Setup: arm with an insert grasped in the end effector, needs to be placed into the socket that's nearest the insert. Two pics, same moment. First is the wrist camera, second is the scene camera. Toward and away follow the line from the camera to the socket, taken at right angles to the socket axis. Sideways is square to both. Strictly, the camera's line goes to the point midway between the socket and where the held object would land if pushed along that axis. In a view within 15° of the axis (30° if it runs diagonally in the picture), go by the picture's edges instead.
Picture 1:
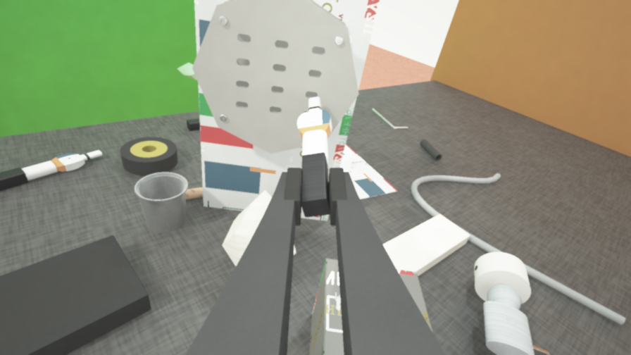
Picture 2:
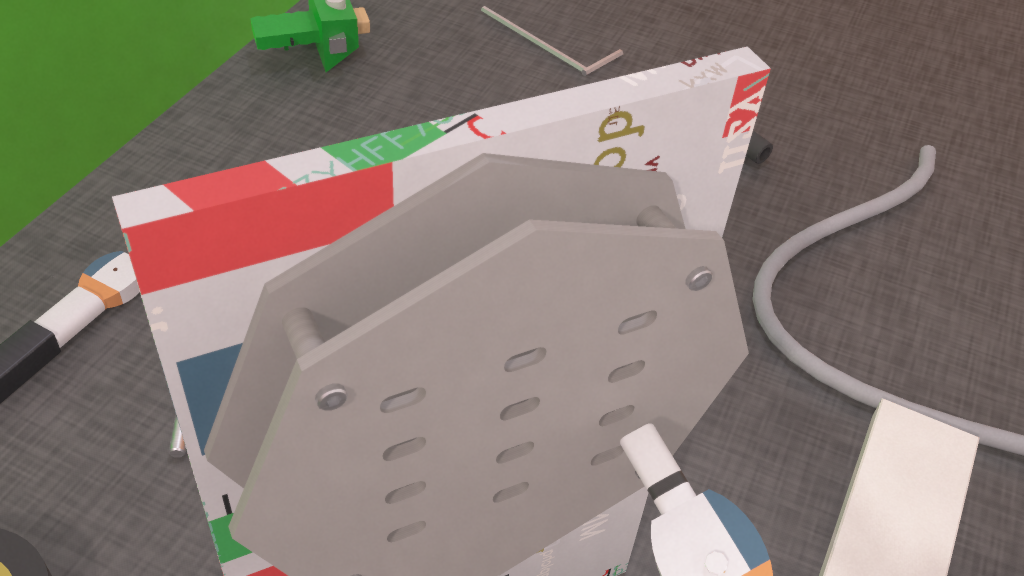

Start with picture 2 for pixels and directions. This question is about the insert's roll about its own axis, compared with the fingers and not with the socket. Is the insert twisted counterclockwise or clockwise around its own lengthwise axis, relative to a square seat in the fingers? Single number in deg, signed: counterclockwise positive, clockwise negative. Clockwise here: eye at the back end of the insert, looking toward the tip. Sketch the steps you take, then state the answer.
Across its tip, its midline runs from (619,442) to (652,423)
Square in the fingers, that would run from (619,441) to (652,425)
So it's rolled about 10° counterclockwise
Final answer: 10

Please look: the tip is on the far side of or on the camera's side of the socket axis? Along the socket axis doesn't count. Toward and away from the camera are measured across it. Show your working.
Picture 2: tip at (636,433), socket at (616,415)
Picture 1: tip at (314,99), socket at (311,95)
Let g be the gap along the axis, d the offset away from picture 2's camera, and s the offset to the right in picture 2
s ≈ 1.3 mm
In picture 2 it looks 4.8 mm out along the axis: 0.88 g + 0.47 d = 4.8
In picture 1 it looks 2.9 mm out along the axis: 0.33 g + 0.89 d - 0.31 s = 2.9
Solving: g = 4.3 mm, d = 2.1 mm
Final answer: far side

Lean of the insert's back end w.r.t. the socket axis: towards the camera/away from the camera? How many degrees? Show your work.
Tip at (636,433)
20 mm back along its center line: (689,523)
If it were straight, that would be at (691,516)
The difference has a component of 6.9 px away from the camera
At about 2.06 px/mm, that's 6.9 / 2.06 = 3.3 mm
Its back end leans asin(3.3 / 20) = 9° that way, so its tip points towards the camera
Final answer: 9° away

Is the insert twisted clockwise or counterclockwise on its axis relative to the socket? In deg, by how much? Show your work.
Across its tip, its midline runs from (619,442) to (652,423)
Matched to the socket, that would run from (619,439) to (652,426)
So it's rolled about 20° counterclockwise
Final answer: 20° counterclockwise

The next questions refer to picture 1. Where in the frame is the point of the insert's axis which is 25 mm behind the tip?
(314,122)

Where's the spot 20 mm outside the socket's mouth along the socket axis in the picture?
(311,106)

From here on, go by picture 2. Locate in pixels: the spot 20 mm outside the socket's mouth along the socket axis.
(670,497)

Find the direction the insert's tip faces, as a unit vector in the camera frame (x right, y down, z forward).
[-0.44, -0.77, 0.46]

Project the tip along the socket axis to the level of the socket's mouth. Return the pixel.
(625,416)

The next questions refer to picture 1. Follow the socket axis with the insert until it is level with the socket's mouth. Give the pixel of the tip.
(314,97)

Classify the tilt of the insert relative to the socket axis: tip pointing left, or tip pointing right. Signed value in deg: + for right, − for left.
0

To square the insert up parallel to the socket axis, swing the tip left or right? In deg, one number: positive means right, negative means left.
0
